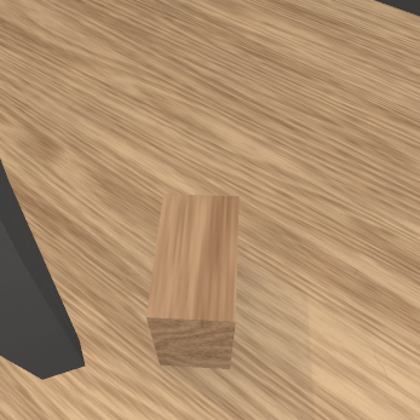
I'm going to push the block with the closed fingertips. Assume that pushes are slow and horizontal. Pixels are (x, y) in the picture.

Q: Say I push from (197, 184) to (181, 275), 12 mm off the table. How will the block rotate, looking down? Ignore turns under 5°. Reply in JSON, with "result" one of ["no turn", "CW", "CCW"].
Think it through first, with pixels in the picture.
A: In the picture, it goes mostly down.
The center of mass is at (197, 284). Projected to the push's height, it's at (198, 298).
The push's line passes left of the center of mass.
Pushing down, left of the center of mass, turns it counterclockwise.
Answer: {"result": "CCW"}
